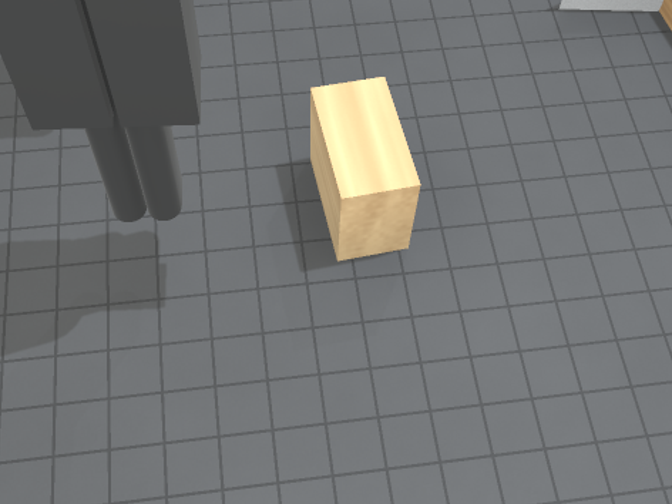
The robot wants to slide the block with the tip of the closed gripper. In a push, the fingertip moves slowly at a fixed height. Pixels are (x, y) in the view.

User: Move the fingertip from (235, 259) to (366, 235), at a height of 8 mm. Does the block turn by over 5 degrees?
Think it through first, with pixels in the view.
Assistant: In the view, it goes mostly right.
The center of mass is at (360, 170). Projected to the push's height, it's at (358, 190).
The push's line passes below the center of mass.
Pushing right, below the center of mass, turns it counterclockwise.
Answer: Yes
